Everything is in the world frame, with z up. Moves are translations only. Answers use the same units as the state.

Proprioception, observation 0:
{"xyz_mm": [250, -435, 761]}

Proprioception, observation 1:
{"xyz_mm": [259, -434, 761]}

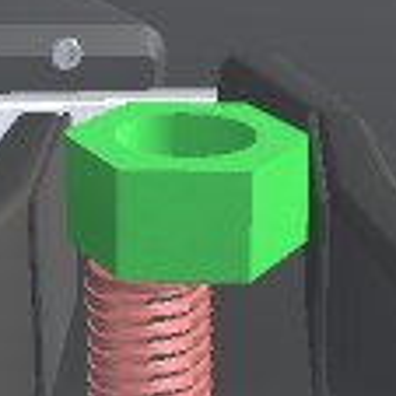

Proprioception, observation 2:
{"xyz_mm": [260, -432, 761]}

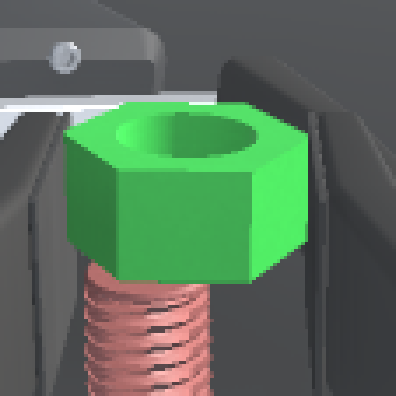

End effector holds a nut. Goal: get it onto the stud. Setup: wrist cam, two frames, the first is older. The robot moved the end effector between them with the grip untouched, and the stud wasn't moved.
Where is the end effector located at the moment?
[260, -432, 761]
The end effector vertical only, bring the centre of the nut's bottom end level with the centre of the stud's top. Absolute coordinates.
[260, -432, 758]
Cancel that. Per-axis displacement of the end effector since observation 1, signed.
[1, 2, 0]
